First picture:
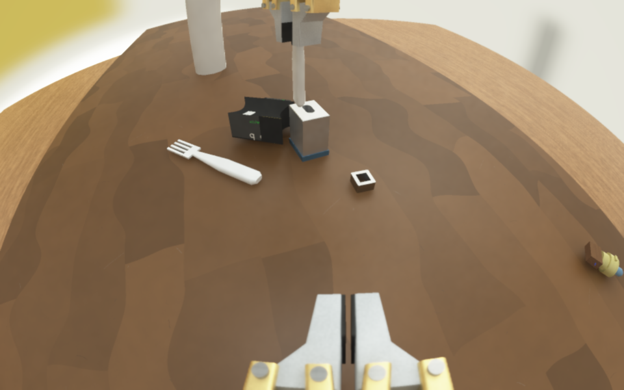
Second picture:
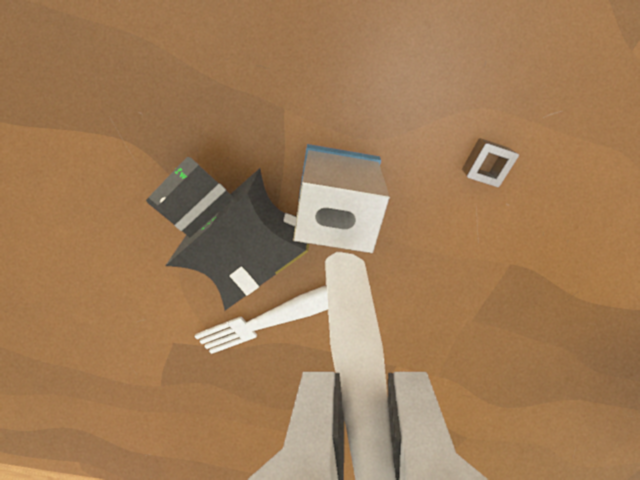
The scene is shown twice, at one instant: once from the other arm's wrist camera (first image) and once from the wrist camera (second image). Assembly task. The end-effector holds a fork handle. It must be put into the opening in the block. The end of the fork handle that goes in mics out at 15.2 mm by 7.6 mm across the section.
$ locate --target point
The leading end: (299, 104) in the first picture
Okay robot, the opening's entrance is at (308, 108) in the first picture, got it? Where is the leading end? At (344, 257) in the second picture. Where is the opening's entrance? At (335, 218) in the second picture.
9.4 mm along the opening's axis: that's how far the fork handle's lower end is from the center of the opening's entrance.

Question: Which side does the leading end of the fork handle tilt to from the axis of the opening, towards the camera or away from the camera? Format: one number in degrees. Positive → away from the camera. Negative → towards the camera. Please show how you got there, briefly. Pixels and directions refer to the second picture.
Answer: If it were straight, the fork handle would be seen about 35° from end-on
It's seen about 38° from end-on
Its back end leans 38 - 35 = 3° away from the camera, so its leading end points towards the camera
Answer: -3
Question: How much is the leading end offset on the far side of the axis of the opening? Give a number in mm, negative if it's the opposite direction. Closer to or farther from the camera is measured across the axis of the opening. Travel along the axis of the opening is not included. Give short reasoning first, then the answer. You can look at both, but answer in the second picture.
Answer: The second picture: leading end at (344, 257), opening at (335, 218)
The first picture: leading end at (299, 104), opening at (308, 108)
Let g be the gap along the axis, d the offset away from the second picture's camera, and s the offset to the right in the second picture
s ≈ 2.9 mm
In the second picture it looks 15.2 mm out along the axis: 0.48 g + 0.88 d - 0.02 s = 15.2
In the first picture it looks 3.7 mm out along the axis: 0.88 g - 0.28 d - 0.38 s = 3.7
Solving: g = 9.4 mm, d = 12.2 mm
Answer: 12.2
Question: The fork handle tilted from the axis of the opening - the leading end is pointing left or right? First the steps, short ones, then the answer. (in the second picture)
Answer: Leading end at (344, 257)
50 mm back along its center line: (360, 371)
If it were straight, that would be at (349, 365)
The difference has a component of 11.0 px right
At about 3.74 px/mm, that's 11.0 / 3.74 = 2.9 mm
Its back end leans asin(2.9 / 50) = 3° that way, so its leading end points left
Answer: Left
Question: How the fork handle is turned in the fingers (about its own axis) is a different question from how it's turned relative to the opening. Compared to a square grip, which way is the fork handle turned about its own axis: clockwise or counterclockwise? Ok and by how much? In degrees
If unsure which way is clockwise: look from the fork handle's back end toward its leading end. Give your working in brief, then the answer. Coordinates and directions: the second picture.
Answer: Across its leading end, its midline runs from (332, 256) to (355, 259)
Square in the fingers, that would run from (332, 258) to (355, 256)
So it's rolled about 18° clockwise
Answer: 18 degrees clockwise
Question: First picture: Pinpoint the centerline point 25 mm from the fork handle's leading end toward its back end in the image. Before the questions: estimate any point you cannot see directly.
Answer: (298, 79)
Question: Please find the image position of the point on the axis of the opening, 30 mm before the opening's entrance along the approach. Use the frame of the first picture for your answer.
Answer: (308, 78)
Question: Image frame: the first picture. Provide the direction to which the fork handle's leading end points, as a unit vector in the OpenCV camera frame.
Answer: [-0.01, 0.64, 0.77]
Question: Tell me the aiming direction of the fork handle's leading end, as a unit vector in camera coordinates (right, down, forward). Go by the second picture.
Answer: [-0.02, -0.57, 0.82]
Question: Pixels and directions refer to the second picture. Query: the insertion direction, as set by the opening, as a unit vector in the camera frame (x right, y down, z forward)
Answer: [0.04, -0.53, 0.84]
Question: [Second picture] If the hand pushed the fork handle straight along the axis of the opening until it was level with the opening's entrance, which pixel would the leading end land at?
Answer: (343, 244)
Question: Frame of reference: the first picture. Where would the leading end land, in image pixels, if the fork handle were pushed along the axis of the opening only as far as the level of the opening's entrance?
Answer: (299, 113)
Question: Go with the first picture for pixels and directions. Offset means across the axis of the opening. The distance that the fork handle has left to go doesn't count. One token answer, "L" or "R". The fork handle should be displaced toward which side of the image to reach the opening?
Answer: R
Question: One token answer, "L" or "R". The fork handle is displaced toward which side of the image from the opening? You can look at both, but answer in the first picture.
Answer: L
